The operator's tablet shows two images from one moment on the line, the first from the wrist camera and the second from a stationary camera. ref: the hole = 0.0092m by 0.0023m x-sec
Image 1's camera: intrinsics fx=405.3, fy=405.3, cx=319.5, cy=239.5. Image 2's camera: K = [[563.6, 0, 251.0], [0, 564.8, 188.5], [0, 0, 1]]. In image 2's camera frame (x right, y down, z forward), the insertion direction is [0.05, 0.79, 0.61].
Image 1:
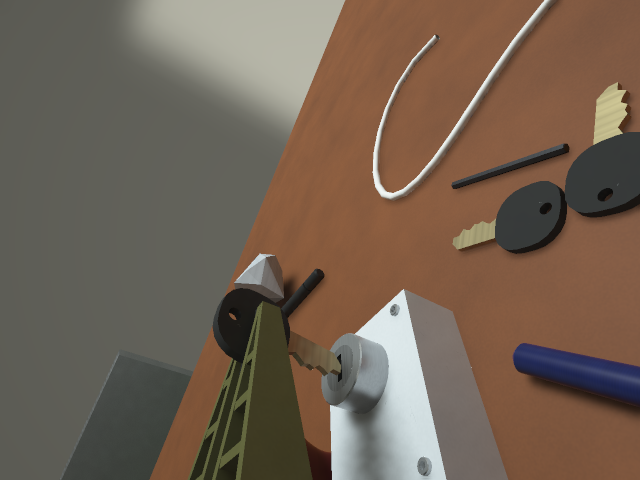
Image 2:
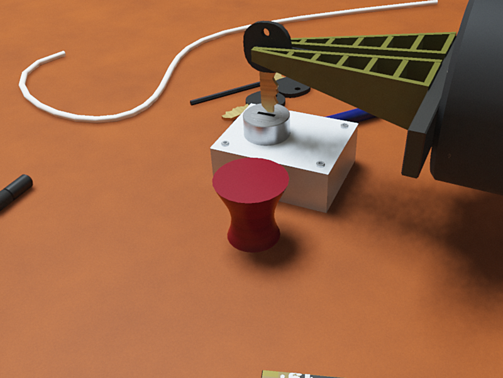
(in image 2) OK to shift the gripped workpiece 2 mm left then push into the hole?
Not yet. Swing the gripped workpiece's tail end 6 deg towards the camera, pivoting on its tip. Then make that move, and guide it straight in.
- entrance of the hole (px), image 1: x=339, y=367
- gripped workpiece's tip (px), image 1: x=338, y=370
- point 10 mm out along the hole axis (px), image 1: x=313, y=358
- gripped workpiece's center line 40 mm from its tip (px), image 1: x=228, y=314
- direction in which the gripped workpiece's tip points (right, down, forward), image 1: [0.80, 0.50, 0.33]
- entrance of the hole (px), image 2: x=266, y=114
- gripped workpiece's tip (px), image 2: x=271, y=111
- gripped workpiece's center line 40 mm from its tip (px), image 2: x=266, y=29
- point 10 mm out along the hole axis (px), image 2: x=265, y=95
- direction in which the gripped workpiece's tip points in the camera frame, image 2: [0.07, 0.86, 0.51]
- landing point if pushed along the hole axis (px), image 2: x=271, y=113
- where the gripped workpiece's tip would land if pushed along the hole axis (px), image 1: x=342, y=371
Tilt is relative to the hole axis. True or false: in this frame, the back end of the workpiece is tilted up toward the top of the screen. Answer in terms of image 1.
True
